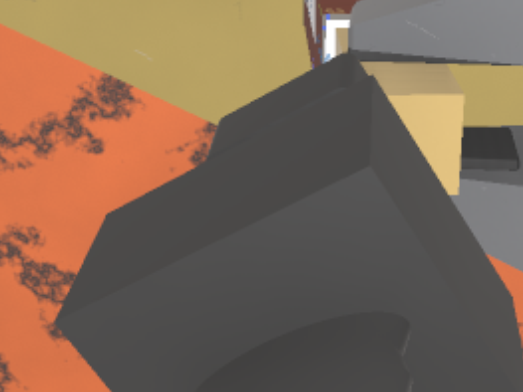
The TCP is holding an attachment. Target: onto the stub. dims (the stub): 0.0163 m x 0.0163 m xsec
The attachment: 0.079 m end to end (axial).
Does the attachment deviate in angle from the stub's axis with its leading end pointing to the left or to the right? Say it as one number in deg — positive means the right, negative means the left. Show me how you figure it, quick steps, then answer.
Leading end at [323, 148]
30 mm back along its center line: [307, 273]
If it were straight, that would be at [340, 254]
The difference has a component of 37.7 px to the left
At about 9.05 px/mm, that's 37.7 / 9.05 = 4.2 mm
Its tail end leans asin(4.2 / 30) = 8° that way, so its leading end points to the right
Answer: 8
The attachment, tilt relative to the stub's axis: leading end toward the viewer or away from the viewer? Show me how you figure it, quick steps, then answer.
Leading end at [323, 148]
30 mm back along its center line: [307, 273]
If it were straight, that would be at [340, 254]
The difference has a component of 11.2 px away from the viewer
At about 8.05 px/mm, that's 11.2 / 8.05 = 1.4 mm
Its tail end leans asin(1.4 / 30) = 3° that way, so its leading end points toward the viewer
Answer: toward
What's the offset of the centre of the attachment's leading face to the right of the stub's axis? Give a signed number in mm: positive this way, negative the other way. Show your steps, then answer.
Leading end at [323, 148], stub at [407, 146]
Gap along the axis ≈ 11.2 mm
Pushed straight on, it lands at [318, 119]
Its miss has a component of 79.0 px to the left
Scale that way ≈ 6.71 px/mm
Offset = 79.0 / 6.71 = 11.8 mm
Answer: -11.8
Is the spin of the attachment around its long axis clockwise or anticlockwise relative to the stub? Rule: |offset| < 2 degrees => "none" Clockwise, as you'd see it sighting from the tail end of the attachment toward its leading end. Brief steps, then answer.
Across its leading end, its midline runs from [256, 182] to [392, 112]
Matched to the stub, that would run from [244, 145] to [402, 151]
So it's rolled about 32° anticlockwise
Answer: anticlockwise
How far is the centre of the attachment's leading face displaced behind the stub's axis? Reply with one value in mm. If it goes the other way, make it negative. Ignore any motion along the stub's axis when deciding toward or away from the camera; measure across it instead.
-8.0
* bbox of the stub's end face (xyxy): [352, 94, 464, 196]
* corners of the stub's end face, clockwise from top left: [354, 95], [464, 94], [458, 194], [352, 196]
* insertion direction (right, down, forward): [-0.04, -0.33, 0.94]
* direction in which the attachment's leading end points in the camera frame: [0.08, -0.41, 0.91]
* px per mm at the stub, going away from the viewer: 6.1
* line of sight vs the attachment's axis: 28 degrees
